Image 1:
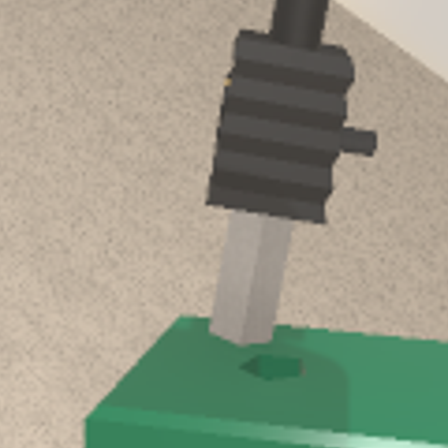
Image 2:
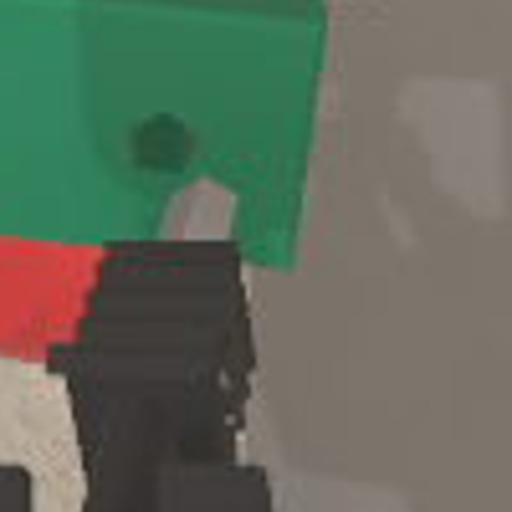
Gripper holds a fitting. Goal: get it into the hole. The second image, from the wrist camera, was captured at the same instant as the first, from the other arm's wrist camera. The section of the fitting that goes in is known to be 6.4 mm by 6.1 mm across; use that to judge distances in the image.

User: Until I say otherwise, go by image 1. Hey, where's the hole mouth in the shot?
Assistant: (274, 366)
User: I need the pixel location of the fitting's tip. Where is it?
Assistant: (239, 334)
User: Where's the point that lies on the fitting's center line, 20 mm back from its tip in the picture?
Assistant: (275, 142)
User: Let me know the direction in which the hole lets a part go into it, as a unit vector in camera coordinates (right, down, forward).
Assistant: [-0.04, 0.99, 0.12]
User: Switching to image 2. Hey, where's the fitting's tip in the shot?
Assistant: (206, 203)
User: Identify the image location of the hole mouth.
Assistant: (161, 144)
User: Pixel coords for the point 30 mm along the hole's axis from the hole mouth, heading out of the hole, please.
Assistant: (146, 366)
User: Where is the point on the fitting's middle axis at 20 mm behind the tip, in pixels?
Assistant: (167, 349)
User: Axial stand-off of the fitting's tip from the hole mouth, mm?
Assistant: 1 mm
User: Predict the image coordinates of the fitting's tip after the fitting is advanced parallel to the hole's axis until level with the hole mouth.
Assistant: (206, 197)
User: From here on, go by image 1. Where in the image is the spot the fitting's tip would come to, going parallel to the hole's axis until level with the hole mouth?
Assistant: (239, 343)
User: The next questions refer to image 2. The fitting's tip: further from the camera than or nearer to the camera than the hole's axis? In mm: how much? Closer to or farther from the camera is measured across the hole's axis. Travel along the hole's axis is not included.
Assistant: 5 mm further
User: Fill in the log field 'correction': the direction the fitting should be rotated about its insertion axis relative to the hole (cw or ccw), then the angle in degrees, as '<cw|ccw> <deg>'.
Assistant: cw 14
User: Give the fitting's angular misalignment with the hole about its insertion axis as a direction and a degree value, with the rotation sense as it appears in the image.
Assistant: anticlockwise 14 deg
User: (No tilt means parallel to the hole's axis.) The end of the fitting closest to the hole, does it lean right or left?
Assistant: It leans right.
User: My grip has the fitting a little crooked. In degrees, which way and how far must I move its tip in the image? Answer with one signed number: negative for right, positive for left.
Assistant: 8°
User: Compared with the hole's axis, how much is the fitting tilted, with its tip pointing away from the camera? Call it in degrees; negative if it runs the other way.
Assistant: -1
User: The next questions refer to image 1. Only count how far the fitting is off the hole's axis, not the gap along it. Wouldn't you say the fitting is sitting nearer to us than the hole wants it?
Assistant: No
